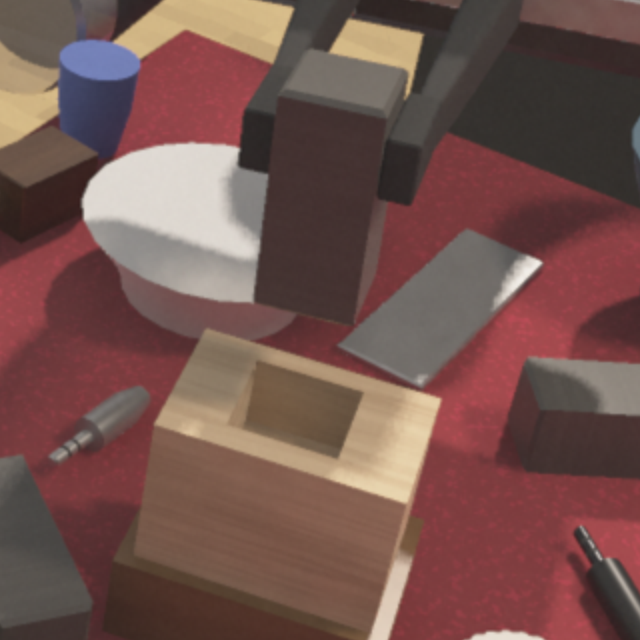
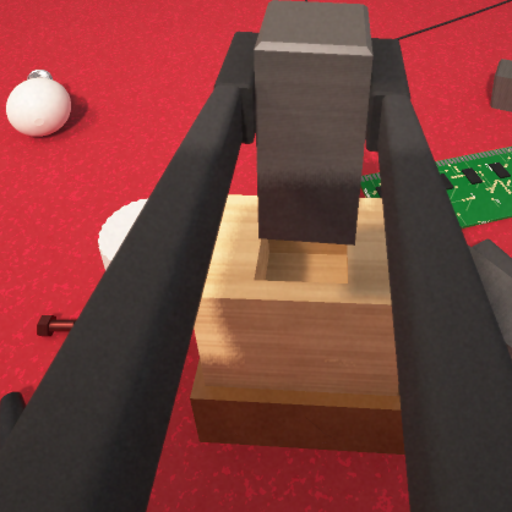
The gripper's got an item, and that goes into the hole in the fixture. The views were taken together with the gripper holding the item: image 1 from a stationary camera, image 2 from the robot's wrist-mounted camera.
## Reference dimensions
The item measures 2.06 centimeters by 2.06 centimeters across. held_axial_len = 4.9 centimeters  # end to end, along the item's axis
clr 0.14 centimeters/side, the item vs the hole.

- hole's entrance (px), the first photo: (296, 408)
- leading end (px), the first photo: (314, 291)
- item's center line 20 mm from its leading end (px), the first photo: (326, 207)
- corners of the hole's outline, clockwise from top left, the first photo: (257, 360), (364, 392), (338, 459), (226, 424)
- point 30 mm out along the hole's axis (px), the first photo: (322, 290)
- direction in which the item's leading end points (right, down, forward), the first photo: [-0.07, 0.84, 0.54]
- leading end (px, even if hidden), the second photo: (309, 210)
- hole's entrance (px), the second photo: (303, 244)
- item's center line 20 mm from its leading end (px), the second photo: (311, 141)
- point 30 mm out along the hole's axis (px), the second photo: (299, 155)
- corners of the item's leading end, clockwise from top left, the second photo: (274, 180), (348, 185), (349, 244), (264, 238)
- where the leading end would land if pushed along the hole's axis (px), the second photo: (311, 276)
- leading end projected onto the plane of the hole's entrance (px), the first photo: (296, 376)
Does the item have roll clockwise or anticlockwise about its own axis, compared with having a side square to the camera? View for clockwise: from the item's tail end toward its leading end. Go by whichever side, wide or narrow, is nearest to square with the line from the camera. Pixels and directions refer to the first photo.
clockwise
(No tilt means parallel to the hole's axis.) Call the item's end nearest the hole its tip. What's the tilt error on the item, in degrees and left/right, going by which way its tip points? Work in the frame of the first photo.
3° right
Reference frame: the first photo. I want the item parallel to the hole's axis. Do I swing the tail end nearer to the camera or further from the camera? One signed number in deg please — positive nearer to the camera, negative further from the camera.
1
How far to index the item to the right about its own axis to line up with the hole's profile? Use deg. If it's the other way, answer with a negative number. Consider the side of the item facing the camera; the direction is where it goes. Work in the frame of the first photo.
0
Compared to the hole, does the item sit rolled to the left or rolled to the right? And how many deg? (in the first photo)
0 deg
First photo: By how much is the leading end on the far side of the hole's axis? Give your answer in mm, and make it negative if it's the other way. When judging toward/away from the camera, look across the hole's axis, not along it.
10.2
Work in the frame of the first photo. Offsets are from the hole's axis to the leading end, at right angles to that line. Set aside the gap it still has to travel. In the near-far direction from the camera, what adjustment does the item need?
Move it nearer the camera.
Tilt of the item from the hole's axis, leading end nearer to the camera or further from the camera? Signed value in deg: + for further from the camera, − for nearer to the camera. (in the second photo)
1
